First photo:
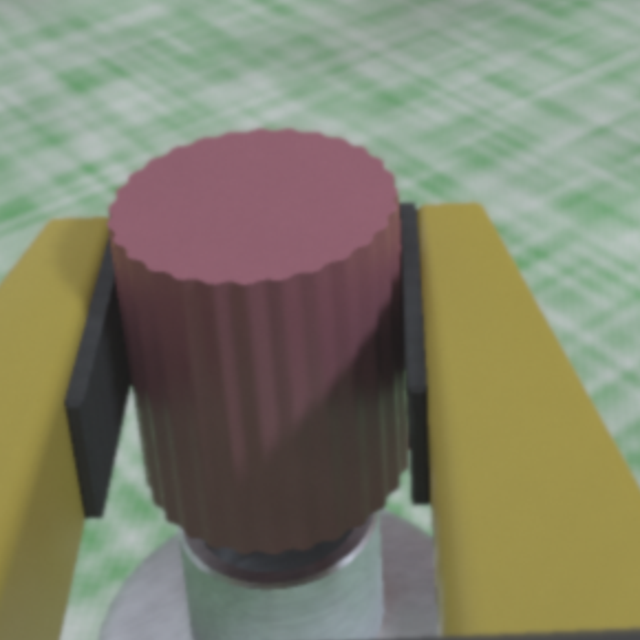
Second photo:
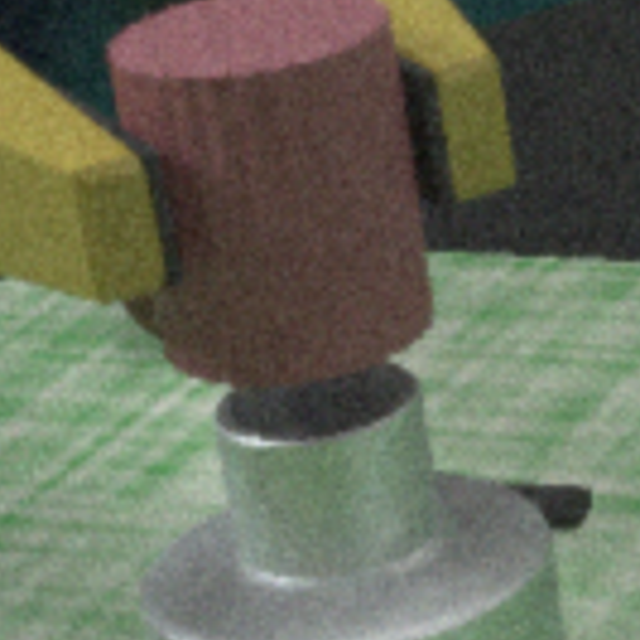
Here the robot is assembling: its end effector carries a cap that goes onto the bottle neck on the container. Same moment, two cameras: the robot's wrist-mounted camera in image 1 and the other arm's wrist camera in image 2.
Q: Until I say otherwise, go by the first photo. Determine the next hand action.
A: It's lined up and straight, so guide it straight on.
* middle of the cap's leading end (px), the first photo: (278, 454)
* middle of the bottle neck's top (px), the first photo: (278, 508)
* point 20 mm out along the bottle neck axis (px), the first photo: (264, 344)
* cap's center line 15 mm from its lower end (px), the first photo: (266, 327)
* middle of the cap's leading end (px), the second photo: (299, 331)
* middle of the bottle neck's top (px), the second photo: (316, 398)
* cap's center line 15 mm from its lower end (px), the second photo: (273, 178)
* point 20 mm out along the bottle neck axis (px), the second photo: (280, 196)
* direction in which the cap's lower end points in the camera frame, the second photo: [0.11, 0.89, 0.45]
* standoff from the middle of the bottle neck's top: 6.8 mm
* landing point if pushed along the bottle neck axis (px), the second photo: (311, 399)
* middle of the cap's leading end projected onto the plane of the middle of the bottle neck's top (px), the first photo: (283, 508)
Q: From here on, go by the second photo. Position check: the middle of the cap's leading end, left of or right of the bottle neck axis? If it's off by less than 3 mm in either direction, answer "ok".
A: ok
